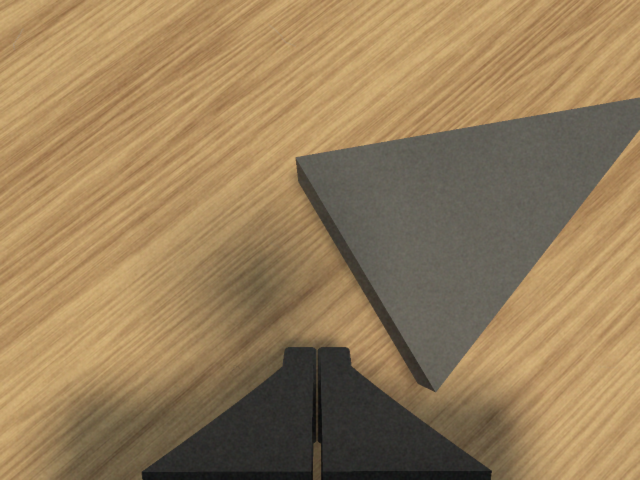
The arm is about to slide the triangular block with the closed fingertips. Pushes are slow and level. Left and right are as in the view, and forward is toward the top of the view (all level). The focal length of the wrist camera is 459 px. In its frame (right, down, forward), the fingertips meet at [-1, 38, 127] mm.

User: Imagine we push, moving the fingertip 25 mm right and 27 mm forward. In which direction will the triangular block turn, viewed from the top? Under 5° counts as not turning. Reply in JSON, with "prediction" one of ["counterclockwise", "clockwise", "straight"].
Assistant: {"prediction": "straight"}
